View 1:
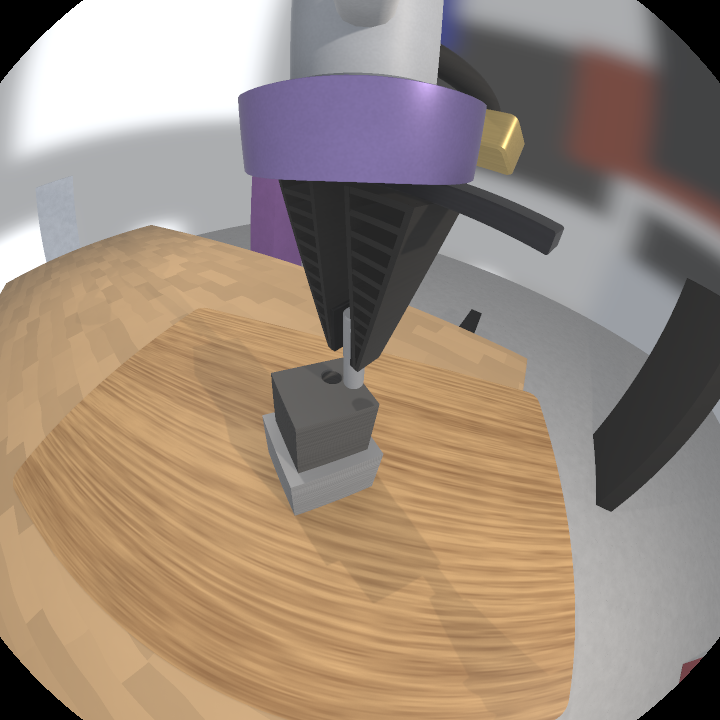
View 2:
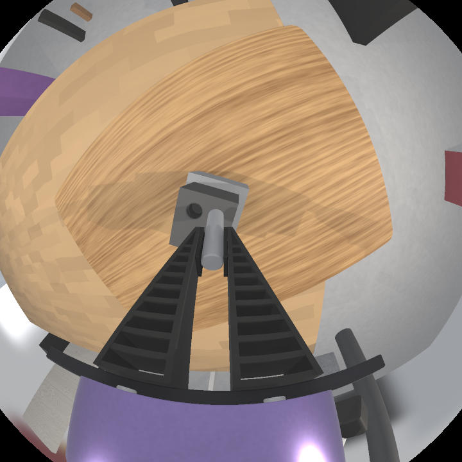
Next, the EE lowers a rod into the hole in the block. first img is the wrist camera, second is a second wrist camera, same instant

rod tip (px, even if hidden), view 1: x=353, y=381
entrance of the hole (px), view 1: x=332, y=376
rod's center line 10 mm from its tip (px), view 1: x=353, y=371
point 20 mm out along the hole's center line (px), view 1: x=334, y=351
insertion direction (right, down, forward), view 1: [-0.13, 0.79, 0.59]
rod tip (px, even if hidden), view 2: x=215, y=215
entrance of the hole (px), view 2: x=194, y=211
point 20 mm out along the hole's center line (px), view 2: x=187, y=218
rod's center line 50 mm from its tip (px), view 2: x=212, y=260
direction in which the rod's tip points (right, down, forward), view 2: [-0.03, -0.54, 0.84]
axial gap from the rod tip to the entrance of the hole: 9.8 mm
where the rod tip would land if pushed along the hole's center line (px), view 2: x=217, y=212
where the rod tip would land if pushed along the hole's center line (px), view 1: x=351, y=393
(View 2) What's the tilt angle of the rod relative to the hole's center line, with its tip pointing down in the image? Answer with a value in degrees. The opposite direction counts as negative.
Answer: -12
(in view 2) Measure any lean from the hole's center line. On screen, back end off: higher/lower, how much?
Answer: Lower, 12°
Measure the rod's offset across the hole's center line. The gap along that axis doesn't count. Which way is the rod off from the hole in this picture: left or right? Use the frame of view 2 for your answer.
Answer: right
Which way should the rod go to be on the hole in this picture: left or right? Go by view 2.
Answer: left
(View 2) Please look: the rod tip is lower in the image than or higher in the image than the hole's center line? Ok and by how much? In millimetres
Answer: lower, 0.8 mm
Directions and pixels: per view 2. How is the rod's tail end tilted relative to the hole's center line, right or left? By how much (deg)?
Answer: right, 5°
